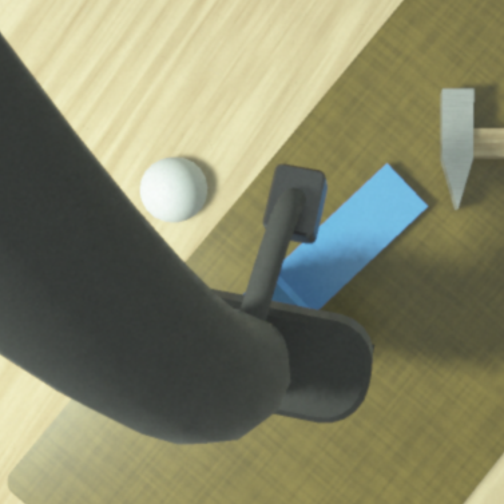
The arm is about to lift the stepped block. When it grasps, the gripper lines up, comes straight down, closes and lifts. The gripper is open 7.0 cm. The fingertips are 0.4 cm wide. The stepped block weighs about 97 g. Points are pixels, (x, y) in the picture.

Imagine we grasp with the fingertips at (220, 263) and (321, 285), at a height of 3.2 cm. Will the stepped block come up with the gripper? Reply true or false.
false
